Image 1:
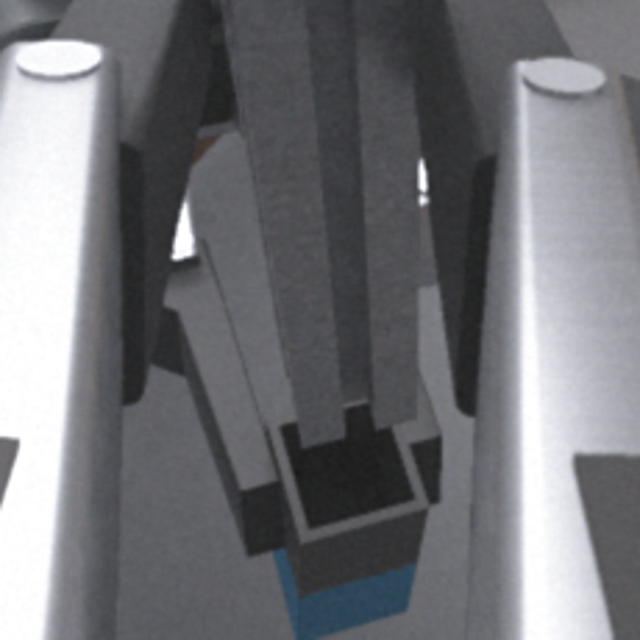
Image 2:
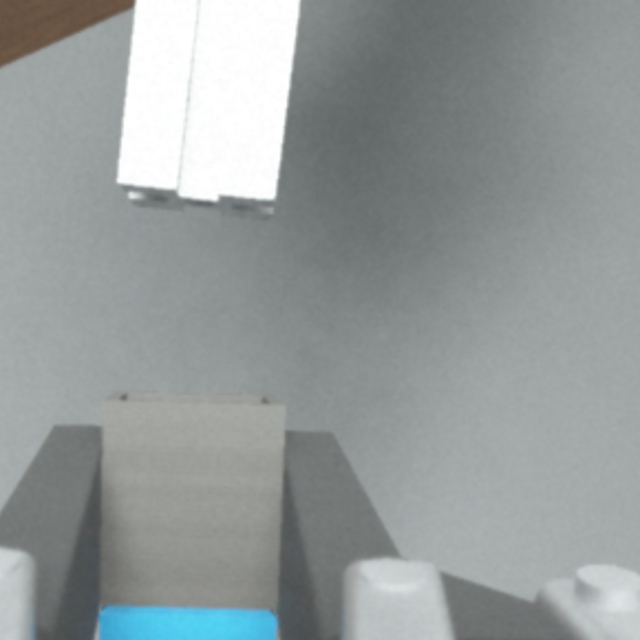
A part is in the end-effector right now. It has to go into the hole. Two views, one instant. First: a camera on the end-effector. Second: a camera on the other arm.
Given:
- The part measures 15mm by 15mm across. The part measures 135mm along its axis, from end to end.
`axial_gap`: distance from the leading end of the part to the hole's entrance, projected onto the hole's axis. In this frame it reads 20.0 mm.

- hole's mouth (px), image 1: (346, 462)
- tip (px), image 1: (346, 378)
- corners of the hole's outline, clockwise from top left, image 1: (278, 425), (382, 397), (416, 499), (308, 530)
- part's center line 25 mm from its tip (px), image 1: (339, 294)
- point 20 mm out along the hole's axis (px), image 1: (352, 398)
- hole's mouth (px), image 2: (194, 397)
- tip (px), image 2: (199, 202)
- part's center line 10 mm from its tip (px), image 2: (211, 101)
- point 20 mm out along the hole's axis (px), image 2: (200, 205)
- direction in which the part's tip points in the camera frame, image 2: [-0.12, 0.98, 0.13]
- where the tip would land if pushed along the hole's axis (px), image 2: (193, 399)
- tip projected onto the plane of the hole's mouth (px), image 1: (340, 443)
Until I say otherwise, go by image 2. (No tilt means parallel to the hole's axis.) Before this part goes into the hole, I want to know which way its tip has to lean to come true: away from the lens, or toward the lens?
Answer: Away from the lens
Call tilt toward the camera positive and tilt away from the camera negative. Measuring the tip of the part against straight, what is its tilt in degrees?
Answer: +2.3°
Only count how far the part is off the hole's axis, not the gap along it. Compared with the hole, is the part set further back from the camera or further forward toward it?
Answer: Further forward
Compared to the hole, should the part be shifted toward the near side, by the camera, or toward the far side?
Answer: Toward the far side, 2.8 mm.
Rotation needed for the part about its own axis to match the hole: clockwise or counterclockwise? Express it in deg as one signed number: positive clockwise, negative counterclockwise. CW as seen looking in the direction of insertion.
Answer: -3.2
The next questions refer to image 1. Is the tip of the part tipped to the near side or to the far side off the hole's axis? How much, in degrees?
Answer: 4.1 degrees to the far side
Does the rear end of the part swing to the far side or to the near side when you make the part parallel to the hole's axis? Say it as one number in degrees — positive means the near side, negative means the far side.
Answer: -4.1
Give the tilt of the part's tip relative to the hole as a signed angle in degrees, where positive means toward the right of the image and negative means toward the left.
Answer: +3.9°
